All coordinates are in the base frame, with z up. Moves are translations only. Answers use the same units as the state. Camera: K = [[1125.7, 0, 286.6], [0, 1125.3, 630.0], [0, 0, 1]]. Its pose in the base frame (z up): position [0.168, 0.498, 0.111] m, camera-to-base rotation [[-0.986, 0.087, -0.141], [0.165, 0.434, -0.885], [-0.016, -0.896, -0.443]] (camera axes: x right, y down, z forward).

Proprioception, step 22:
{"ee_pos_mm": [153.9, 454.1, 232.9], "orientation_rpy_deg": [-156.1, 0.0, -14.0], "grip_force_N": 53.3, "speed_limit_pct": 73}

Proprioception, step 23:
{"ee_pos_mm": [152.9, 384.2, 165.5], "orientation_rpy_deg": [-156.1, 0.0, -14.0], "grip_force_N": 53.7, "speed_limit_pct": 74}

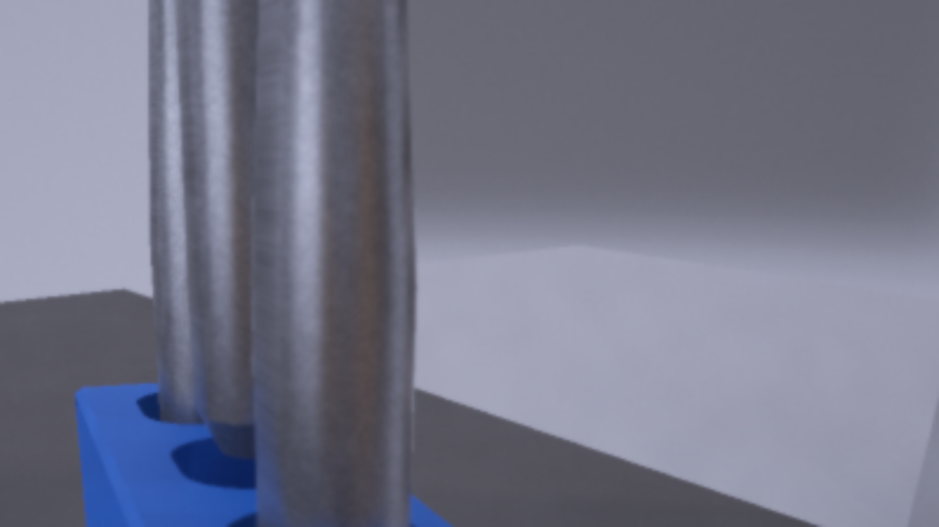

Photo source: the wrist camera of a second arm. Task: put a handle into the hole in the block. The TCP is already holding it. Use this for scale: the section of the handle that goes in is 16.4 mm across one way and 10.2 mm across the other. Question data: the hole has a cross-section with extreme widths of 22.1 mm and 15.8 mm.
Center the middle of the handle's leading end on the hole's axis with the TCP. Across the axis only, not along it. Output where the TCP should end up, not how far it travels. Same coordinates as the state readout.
[152.5, 383.6, 165.5]

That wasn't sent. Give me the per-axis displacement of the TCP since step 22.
[-1.0, -69.9, -67.4]

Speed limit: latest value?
74%

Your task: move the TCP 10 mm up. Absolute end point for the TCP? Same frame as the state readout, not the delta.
[152.9, 384.2, 175.5]
